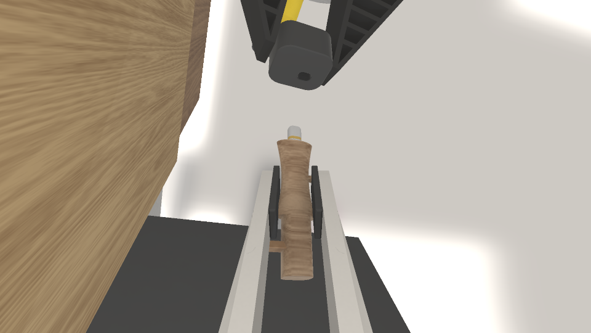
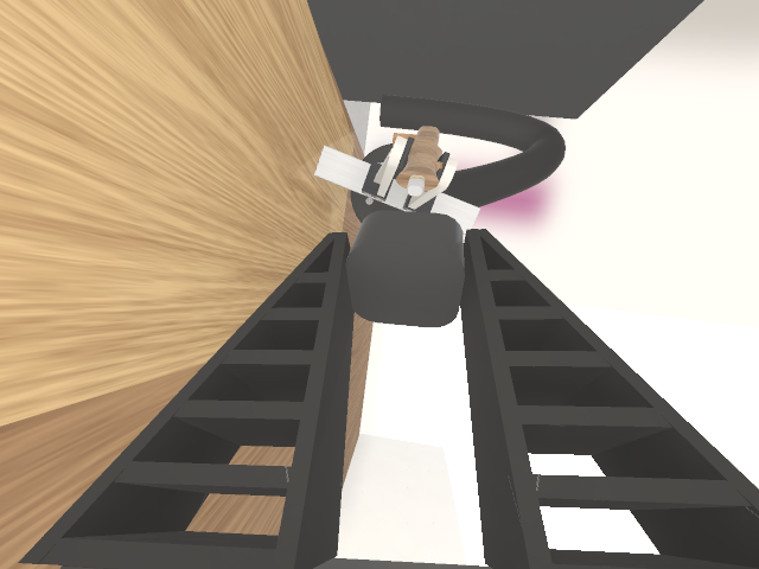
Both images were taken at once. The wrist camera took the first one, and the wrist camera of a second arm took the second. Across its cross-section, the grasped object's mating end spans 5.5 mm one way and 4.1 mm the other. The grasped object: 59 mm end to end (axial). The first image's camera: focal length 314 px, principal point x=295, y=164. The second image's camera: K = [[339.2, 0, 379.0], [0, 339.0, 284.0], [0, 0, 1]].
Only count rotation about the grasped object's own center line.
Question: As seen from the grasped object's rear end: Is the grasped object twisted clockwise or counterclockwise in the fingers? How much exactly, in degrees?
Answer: Clockwise, 18°

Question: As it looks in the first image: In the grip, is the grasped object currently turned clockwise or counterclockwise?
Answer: Clockwise
